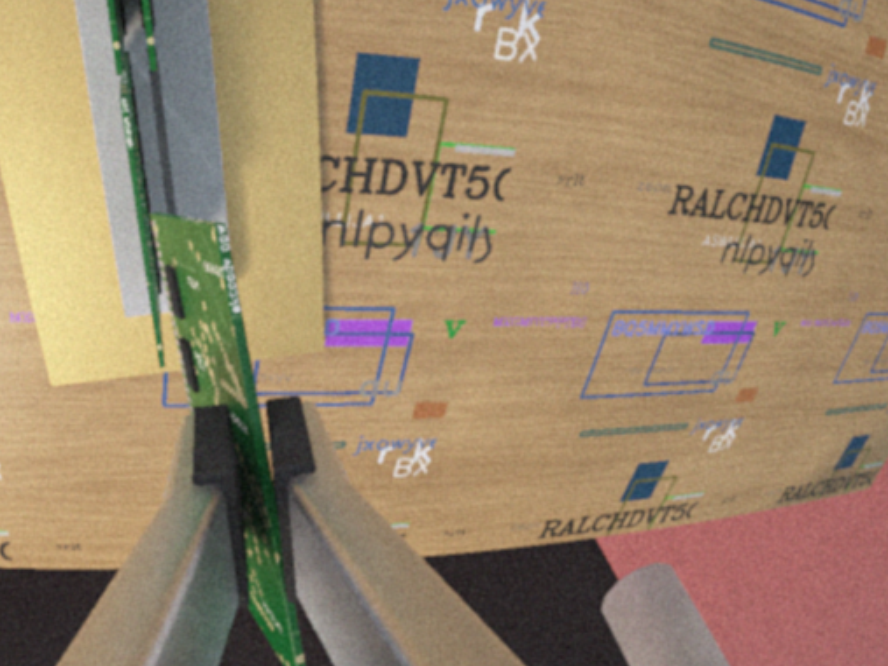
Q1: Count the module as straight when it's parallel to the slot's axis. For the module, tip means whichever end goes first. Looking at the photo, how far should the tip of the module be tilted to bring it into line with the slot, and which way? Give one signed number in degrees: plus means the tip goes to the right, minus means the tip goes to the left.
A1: 11°
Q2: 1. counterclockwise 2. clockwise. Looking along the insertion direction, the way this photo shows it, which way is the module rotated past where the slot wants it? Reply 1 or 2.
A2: 1
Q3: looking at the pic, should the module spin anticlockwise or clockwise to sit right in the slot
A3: clockwise
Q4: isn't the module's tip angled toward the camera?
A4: no
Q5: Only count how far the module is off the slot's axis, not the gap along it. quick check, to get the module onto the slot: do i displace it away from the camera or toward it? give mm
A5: toward the camera, 10.0 mm
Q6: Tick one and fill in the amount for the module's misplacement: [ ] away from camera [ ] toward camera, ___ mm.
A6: Away from camera, 10.0 mm
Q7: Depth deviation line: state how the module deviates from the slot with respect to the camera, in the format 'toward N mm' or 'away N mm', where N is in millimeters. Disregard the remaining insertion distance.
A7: away 10.0 mm
